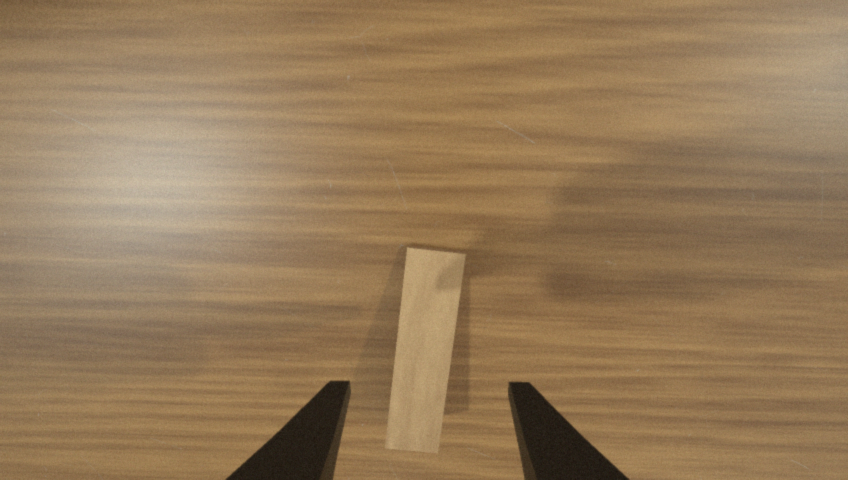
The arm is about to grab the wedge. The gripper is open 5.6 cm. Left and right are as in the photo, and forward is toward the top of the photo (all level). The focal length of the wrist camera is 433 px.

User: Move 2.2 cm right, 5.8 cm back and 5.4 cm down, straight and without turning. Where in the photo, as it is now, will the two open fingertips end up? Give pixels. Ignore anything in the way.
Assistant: (418, 400) and (525, 401)

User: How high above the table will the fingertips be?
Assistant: 0.3 cm

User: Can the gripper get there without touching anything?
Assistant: No.

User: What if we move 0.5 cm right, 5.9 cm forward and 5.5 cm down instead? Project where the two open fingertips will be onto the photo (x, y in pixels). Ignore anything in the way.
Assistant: (374, 182) and (508, 182)

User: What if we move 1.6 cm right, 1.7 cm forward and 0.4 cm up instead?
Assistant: (393, 355) and (563, 356)

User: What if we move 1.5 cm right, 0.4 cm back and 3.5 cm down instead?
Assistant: (399, 337) and (528, 338)

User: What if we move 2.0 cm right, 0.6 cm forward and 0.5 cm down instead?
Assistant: (408, 363) and (564, 364)

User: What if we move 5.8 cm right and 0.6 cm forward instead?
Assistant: (513, 374) and (676, 375)

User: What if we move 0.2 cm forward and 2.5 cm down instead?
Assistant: (360, 337) and (498, 338)

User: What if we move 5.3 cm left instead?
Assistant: (203, 384) and (359, 385)
